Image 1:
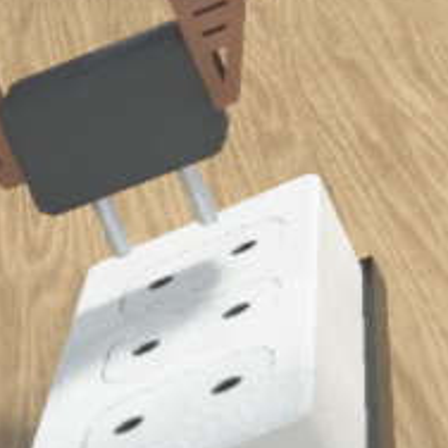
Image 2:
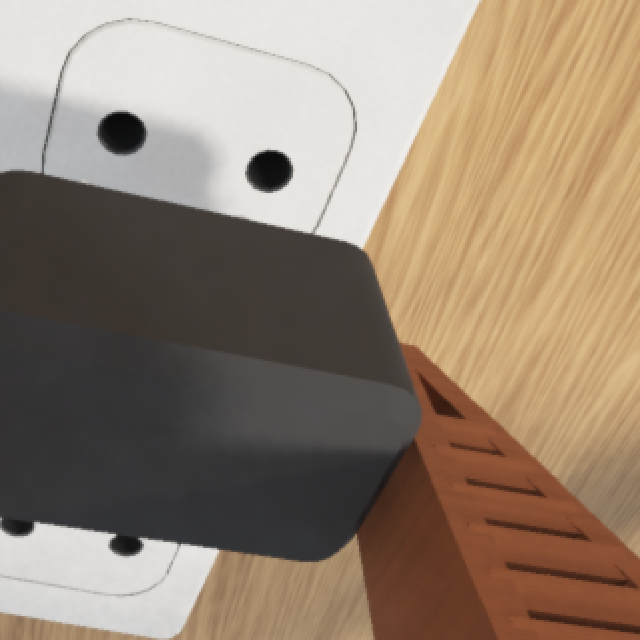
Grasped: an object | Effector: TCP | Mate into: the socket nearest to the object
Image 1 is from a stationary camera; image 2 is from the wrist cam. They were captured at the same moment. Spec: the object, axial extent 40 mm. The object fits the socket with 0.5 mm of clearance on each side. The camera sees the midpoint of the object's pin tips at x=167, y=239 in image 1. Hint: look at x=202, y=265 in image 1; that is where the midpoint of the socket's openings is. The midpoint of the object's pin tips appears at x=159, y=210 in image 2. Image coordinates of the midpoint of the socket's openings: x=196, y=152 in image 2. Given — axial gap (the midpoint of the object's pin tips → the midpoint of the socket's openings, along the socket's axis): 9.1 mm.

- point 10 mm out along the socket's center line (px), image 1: x=181, y=222
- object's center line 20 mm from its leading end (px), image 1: x=128, y=151
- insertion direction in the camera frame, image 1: [0.42, 0.86, 0.28]
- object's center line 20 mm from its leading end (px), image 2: x=162, y=317
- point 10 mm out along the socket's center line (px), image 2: x=197, y=193
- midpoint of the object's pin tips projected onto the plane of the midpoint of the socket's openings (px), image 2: x=161, y=172
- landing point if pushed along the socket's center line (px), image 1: x=185, y=277

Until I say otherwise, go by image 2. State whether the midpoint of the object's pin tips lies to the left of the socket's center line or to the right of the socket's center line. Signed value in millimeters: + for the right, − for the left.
-4.3

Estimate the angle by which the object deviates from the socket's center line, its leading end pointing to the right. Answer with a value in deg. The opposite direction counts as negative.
-2.4

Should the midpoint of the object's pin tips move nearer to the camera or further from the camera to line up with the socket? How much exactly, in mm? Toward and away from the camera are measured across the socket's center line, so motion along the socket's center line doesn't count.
2.9 mm nearer

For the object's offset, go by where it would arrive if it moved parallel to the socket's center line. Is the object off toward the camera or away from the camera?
away from the camera

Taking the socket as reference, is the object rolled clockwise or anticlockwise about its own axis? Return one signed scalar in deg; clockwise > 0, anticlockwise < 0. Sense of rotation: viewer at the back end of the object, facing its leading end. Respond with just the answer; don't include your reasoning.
0.0
